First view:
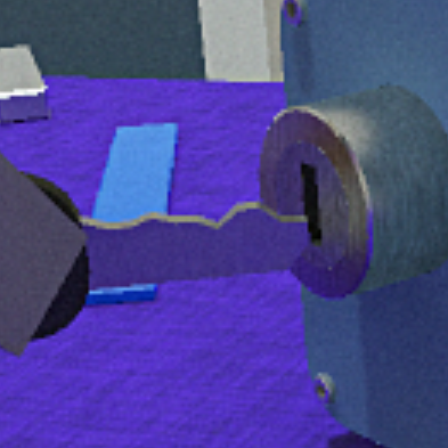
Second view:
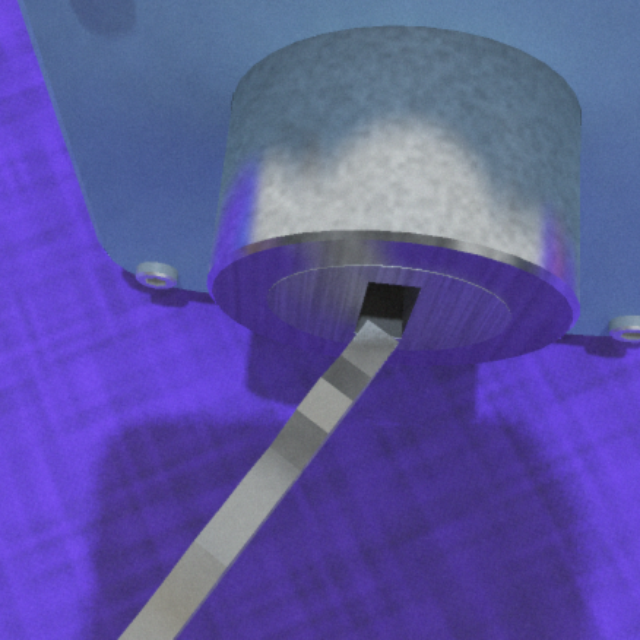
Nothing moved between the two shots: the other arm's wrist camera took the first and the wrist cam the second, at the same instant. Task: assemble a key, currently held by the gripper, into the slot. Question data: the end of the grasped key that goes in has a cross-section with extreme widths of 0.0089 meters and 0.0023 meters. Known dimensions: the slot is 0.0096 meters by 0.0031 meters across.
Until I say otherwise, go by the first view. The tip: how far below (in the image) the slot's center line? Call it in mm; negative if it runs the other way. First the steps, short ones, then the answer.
Tip at [307, 228], slot at [311, 205]
Gap along the axis ≈ 0.8 mm
Pushed straight in, it lands at [313, 227]
Its miss has a component of 21.9 px toward the bottom of the picture
Scale that way ≈ 8.75 px/mm
Offset = 21.9 / 8.75 = 2.5 mm
So: +2.5
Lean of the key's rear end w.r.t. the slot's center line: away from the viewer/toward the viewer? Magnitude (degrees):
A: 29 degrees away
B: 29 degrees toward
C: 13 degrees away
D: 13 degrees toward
A
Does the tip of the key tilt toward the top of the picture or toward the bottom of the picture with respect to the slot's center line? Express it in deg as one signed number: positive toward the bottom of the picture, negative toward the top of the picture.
+9
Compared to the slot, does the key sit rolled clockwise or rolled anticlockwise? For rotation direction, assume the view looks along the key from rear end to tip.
Clockwise
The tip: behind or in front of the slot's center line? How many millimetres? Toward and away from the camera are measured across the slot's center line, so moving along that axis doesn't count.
0.9 mm behind
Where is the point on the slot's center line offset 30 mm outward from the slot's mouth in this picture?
[83, 266]
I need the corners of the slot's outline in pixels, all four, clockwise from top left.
[300, 162], [316, 166], [322, 247], [307, 242]
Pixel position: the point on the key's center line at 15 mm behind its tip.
[178, 241]
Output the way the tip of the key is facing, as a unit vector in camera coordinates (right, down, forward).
[0.99, -0.11, 0.05]
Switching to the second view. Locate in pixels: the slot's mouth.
[385, 311]
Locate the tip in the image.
[380, 336]
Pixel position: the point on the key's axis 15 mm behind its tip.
[236, 523]
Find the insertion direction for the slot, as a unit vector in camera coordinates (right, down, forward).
[0.15, -0.91, 0.38]
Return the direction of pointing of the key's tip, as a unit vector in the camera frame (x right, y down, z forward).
[0.63, -0.73, 0.25]
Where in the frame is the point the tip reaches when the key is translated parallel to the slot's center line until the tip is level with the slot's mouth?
[381, 324]
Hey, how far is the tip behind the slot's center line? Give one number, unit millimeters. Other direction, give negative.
+2.6
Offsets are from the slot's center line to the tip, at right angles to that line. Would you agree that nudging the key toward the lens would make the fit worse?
No
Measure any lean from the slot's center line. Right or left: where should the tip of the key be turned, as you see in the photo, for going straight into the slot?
left
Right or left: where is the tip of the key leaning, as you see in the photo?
right
